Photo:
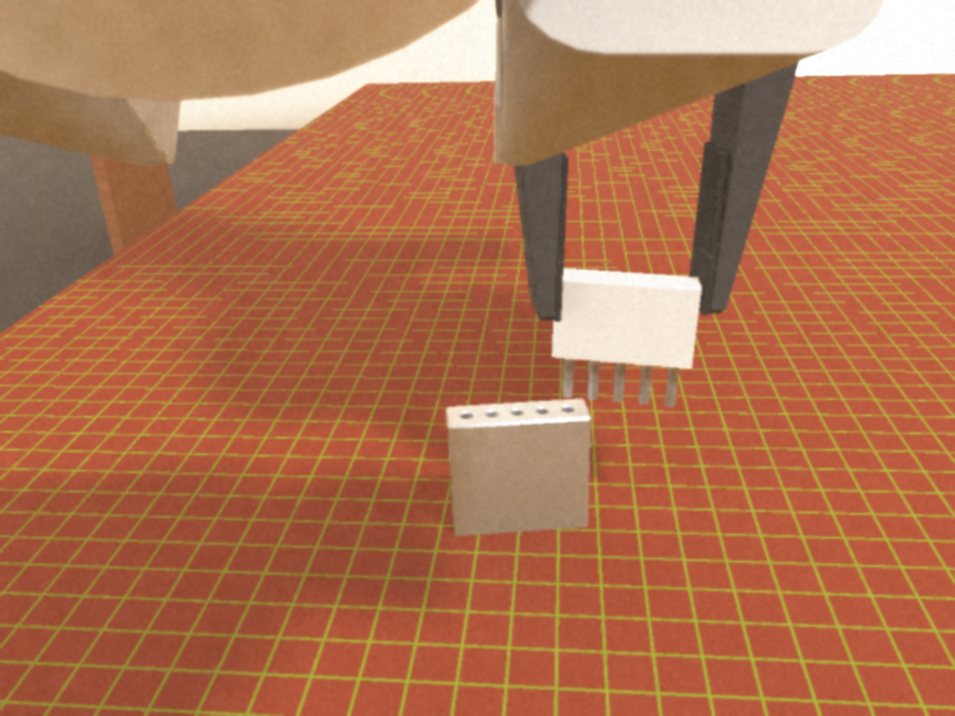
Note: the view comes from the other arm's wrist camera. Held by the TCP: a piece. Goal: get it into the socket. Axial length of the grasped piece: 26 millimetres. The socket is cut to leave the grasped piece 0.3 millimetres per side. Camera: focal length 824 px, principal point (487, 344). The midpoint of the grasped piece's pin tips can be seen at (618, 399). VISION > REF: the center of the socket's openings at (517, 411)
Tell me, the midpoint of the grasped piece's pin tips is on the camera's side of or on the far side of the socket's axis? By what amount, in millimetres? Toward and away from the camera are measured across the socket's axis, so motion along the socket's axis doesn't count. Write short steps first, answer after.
Lower end at (618, 399), socket at (517, 411)
Gap along the axis ≈ 1.6 mm
Pushed straight in, it lands at (617, 406)
Its miss has a component of 7.4 px away from the camera
Scale that way ≈ 2.51 px/mm
Offset = 7.4 / 2.51 = 2.9 mm
Answer: far side, 2.9 mm
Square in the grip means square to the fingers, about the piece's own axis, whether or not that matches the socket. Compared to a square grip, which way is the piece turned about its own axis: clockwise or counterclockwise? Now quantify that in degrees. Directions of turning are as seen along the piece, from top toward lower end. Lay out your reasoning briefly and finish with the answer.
Across its lower end, its midline runs from (562, 394) to (674, 405)
Square in the fingers, that would run from (563, 402) to (671, 396)
So it's rolled about 17° clockwise
Answer: clockwise, 17°
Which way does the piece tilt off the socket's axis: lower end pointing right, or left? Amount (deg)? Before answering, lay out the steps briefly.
Lower end at (618, 399)
20 mm back along its center line: (625, 307)
If it were straight, that would be at (622, 307)
The difference has a component of 3.3 px right
At about 5.33 px/mm, that's 3.3 / 5.33 = 0.6 mm
Its top leans asin(0.6 / 20) = 2° that way, so its lower end points left
Answer: left, 2°
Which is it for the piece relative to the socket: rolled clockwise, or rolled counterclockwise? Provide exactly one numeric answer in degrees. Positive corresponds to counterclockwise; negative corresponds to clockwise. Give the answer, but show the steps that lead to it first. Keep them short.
Across its lower end, its midline runs from (562, 394) to (674, 405)
Matched to the socket, that would run from (563, 401) to (672, 397)
So it's rolled about 15° clockwise
Answer: -15
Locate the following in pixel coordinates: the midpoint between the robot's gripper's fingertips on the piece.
(626, 309)
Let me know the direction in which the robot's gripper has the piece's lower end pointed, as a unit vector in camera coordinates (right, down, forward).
[0.00, 0.90, 0.43]
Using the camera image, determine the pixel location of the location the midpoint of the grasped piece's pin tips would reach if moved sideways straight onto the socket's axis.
(517, 404)
